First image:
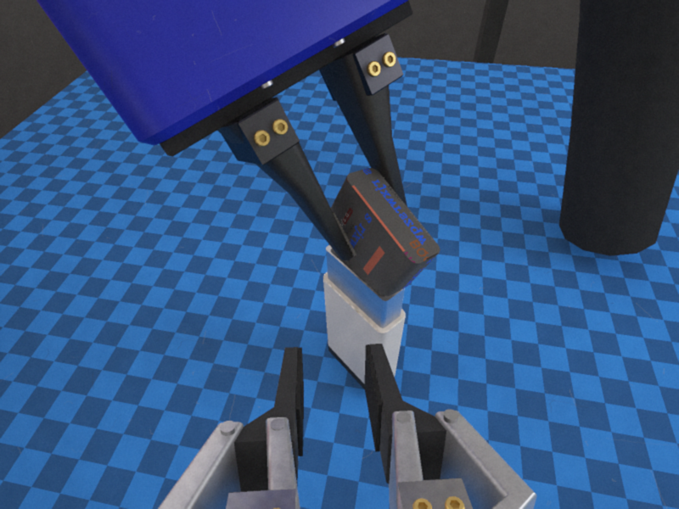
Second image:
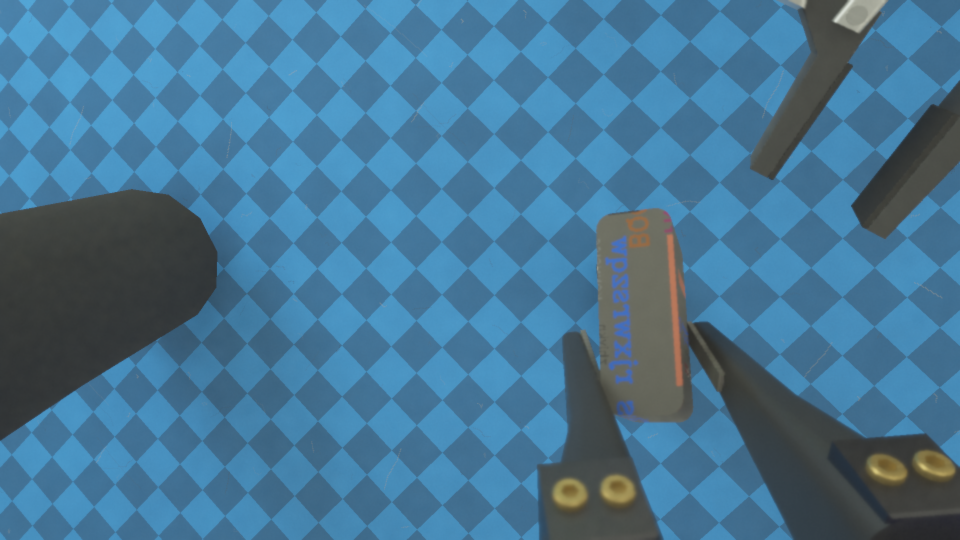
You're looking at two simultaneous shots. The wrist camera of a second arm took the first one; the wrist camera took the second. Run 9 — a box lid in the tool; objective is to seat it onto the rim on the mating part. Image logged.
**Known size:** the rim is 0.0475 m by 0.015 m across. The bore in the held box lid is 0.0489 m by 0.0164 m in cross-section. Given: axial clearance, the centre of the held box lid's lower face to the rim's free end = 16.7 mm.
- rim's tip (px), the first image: [363, 266]
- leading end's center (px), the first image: [367, 249]
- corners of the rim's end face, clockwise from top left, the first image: [324, 248], [345, 235], [406, 286], [385, 302]
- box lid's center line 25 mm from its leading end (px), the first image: [389, 217]
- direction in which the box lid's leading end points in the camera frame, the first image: [-0.34, 0.54, 0.77]
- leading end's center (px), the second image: [653, 330]
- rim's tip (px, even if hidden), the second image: [644, 334]
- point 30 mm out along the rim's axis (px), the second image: [655, 346]
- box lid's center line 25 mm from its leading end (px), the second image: [639, 311]
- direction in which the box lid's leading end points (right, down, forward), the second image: [0.39, 0.28, 0.88]
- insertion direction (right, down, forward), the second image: [0.16, -0.01, 0.99]
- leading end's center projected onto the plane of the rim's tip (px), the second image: [646, 324]
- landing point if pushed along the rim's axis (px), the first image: [366, 270]

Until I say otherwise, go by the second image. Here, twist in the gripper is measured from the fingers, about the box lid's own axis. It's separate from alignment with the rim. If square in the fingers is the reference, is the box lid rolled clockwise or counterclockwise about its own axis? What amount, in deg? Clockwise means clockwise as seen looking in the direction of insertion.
clockwise, 6.4 degrees

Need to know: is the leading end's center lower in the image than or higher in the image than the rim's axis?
higher

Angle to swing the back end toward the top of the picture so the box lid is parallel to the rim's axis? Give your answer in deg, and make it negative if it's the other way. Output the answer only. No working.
-16.5

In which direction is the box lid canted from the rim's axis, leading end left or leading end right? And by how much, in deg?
right, 13.8 degrees

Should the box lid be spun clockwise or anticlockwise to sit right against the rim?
anticlockwise

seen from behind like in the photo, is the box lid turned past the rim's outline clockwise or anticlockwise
clockwise

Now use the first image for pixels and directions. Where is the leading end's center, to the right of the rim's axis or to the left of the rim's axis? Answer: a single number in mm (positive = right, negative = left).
+1

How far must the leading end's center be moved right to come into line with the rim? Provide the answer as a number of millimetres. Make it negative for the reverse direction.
-1
